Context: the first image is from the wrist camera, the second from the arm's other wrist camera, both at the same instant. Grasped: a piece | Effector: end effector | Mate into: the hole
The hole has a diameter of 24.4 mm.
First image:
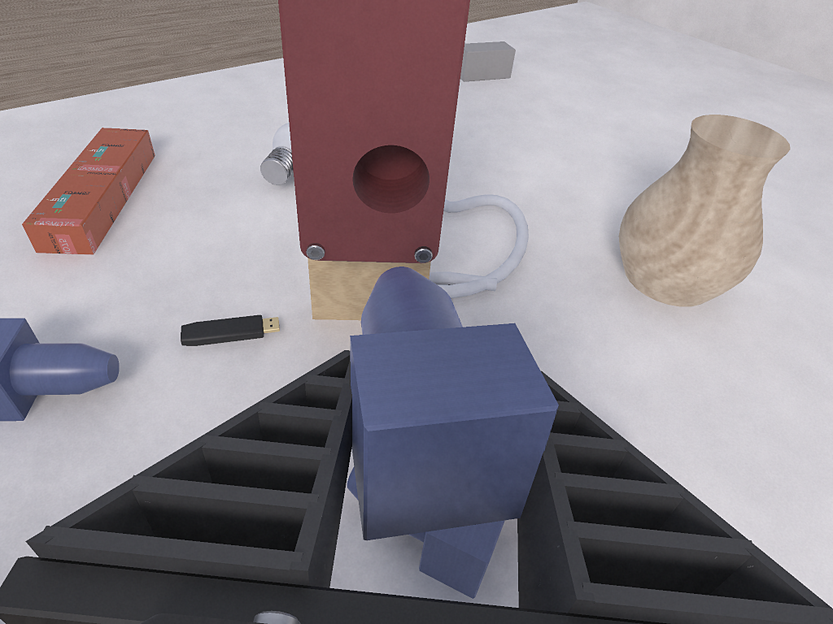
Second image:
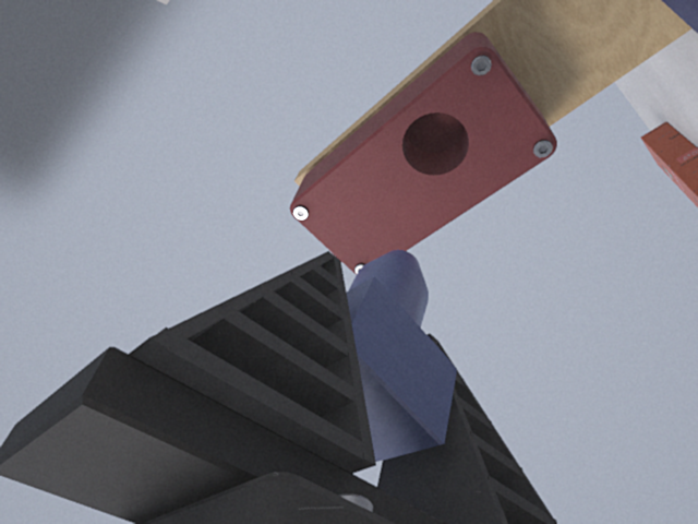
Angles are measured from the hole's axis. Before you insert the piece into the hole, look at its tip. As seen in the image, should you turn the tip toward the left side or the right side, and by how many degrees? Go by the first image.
The right side, 8 degrees

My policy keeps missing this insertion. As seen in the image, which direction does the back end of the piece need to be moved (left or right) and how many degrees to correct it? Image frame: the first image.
Left, 8 degrees

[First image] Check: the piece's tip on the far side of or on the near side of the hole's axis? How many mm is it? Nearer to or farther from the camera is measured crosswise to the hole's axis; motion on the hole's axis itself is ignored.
12.1 mm to the near side

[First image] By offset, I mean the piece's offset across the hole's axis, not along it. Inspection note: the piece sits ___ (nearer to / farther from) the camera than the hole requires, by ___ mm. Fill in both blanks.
Nearer to, 12.1 mm

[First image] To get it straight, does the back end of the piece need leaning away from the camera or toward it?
Away from the camera

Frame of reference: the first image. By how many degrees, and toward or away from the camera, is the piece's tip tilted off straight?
6 degrees, away from the camera.
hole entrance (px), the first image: [391, 180]
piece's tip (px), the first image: [398, 286]
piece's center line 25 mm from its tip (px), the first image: [421, 364]
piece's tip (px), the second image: [400, 266]
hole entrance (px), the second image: [435, 145]
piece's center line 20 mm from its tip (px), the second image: [382, 313]
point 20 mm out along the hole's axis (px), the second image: [435, 168]
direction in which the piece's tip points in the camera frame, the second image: [0.30, -0.53, 0.79]
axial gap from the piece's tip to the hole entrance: 65.1 mm
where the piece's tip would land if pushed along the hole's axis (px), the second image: [409, 164]
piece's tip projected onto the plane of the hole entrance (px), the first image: [393, 145]
